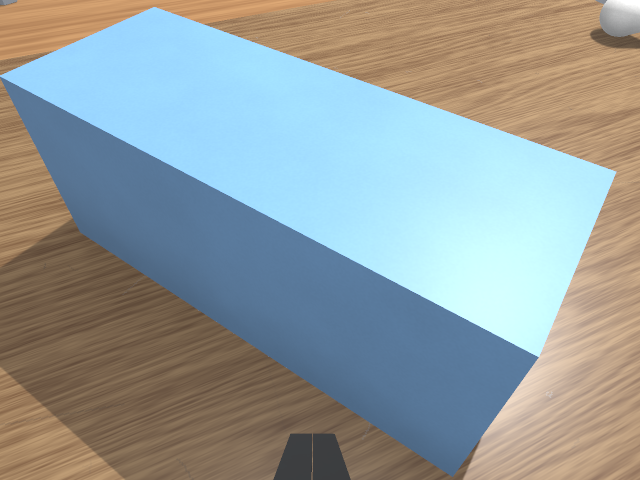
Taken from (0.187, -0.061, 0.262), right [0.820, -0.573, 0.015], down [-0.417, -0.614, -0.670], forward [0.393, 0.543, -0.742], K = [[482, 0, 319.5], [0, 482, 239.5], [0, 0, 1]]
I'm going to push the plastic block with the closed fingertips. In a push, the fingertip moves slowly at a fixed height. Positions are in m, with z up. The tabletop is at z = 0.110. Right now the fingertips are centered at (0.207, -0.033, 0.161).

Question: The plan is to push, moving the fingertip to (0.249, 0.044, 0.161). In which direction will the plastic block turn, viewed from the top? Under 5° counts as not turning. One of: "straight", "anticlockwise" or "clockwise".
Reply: anticlockwise

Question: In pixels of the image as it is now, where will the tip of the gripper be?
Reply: (286, 169)

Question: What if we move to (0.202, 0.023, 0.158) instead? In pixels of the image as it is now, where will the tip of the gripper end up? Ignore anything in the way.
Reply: (179, 282)

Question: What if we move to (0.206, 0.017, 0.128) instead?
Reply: (220, 350)
